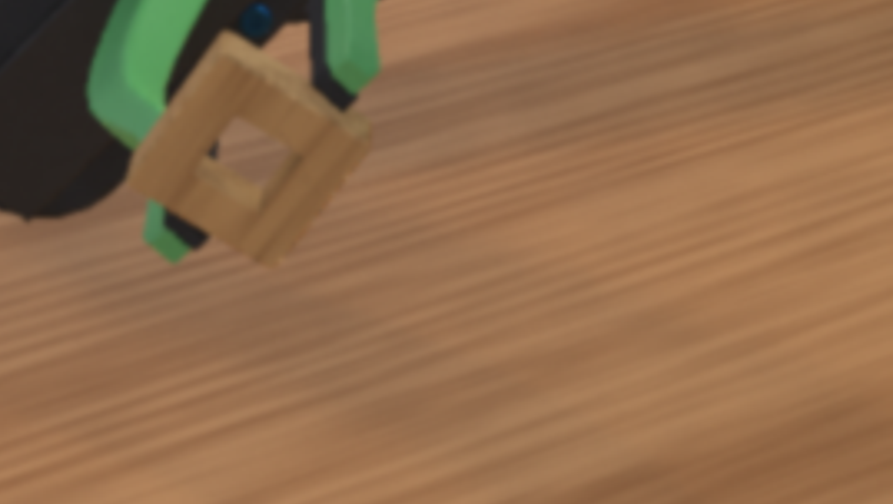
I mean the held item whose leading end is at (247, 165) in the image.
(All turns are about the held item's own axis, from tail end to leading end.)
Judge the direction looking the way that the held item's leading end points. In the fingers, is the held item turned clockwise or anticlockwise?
Clockwise
